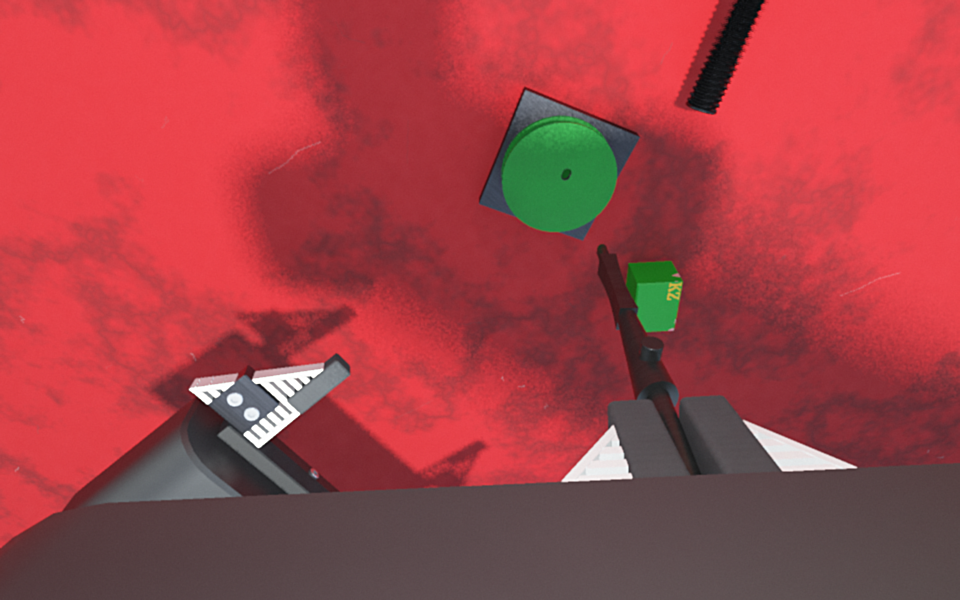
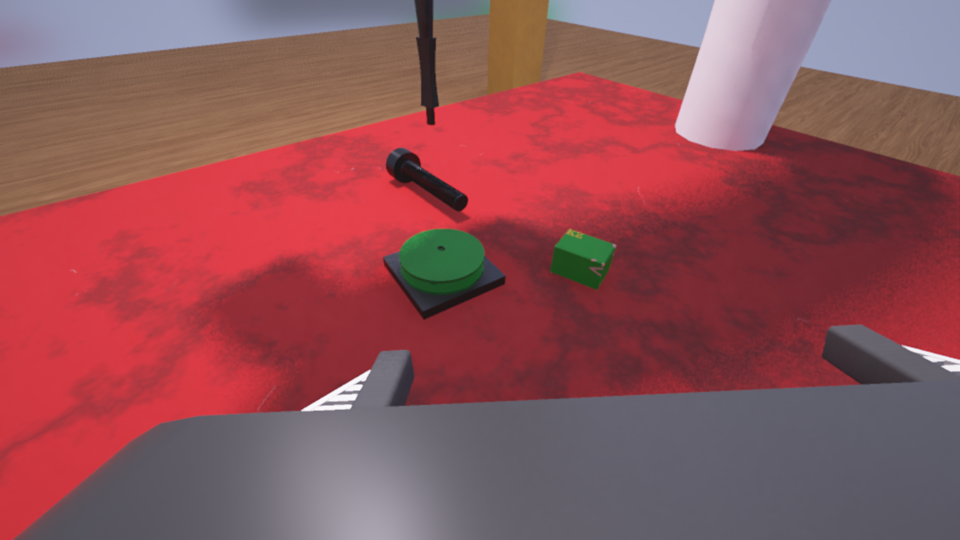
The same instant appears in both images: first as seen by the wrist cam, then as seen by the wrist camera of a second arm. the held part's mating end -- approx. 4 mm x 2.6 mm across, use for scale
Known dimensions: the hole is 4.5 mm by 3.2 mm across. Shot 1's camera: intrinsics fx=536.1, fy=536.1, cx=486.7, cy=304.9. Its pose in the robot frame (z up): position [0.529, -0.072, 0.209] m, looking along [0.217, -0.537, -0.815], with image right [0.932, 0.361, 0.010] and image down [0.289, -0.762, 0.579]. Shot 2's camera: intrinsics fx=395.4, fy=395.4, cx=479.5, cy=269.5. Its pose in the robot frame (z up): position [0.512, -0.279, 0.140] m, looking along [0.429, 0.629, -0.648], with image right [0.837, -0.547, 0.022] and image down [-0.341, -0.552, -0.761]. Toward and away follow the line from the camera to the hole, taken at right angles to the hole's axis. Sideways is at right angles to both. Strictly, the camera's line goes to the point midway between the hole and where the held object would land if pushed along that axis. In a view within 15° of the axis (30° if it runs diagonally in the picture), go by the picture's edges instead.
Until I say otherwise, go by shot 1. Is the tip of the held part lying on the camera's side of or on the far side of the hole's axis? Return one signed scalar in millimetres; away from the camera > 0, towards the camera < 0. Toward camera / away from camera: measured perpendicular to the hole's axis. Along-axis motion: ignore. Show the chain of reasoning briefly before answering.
Shot 1: tip at [601, 249], hole at [566, 174]
Shot 2: tip at [431, 124], hole at [441, 248]
Let g be the gap along the axis, d the offset away from shot 1's camera, and s the offset to the right in shot 1
s ≈ 2.4 mm
In shot 1 it looks 22.7 mm out along the axis: 0.4 g + 0.92 d - 0.01 s = 22.7
In shot 2 it looks 52.5 mm out along the axis: 0.8 g - 0.19 d + 0.57 s = 52.5
Solving: g = 63.2 mm, d = -2.8 mm
Answer: -2.8
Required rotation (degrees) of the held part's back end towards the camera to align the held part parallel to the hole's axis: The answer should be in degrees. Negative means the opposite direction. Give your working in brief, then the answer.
If it were straight, the held part would be seen about 32° from end-on
It's seen about 32° from end-on
Its back end leans 32 - 32 = 0°
Answer: 0
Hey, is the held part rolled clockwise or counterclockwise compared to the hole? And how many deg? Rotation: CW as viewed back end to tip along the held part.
21 degrees counterclockwise
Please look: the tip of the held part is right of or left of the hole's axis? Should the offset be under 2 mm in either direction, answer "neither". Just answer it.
Right
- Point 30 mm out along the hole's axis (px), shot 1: [578, 208]
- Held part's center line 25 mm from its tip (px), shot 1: [620, 301]
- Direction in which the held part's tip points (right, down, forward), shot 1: [-0.01, -0.58, 0.82]
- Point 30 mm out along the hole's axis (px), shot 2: [438, 197]
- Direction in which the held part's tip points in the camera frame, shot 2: [-0.02, 0.76, 0.65]
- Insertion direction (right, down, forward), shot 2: [-0.02, 0.76, 0.65]
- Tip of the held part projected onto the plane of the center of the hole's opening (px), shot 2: [438, 245]
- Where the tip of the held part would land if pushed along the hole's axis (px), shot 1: [570, 166]
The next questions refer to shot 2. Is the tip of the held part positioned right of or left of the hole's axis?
Left
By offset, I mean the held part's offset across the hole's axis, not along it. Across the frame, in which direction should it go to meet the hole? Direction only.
right
